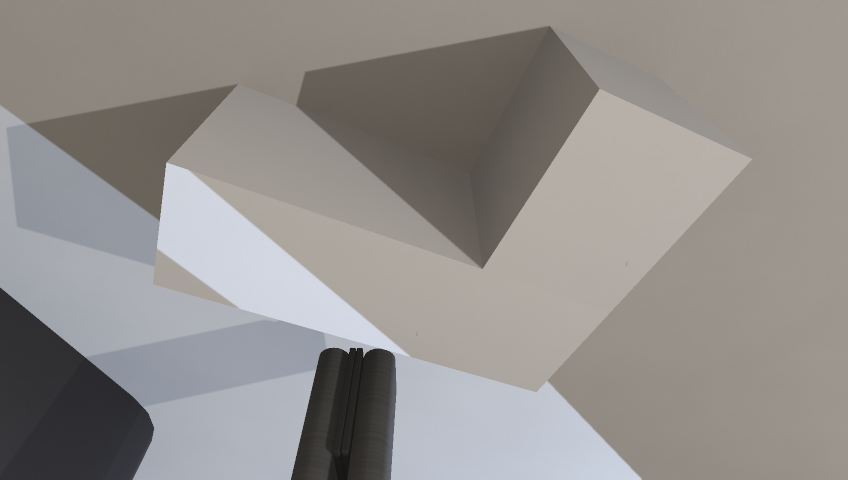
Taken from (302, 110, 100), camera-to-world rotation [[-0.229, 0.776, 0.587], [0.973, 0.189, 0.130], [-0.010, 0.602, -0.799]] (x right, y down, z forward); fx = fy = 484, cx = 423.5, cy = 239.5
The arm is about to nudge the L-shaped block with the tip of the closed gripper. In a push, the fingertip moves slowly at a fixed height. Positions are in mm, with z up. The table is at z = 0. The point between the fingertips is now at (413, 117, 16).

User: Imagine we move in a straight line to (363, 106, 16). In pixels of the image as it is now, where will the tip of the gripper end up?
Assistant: (341, 220)

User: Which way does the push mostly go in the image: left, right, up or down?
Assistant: up

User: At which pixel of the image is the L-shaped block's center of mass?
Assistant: (444, 221)

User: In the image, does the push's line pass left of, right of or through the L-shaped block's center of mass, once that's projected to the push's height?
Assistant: Left of it

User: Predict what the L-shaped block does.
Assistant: It slides, and turns clockwise by about 25° (seen from above).
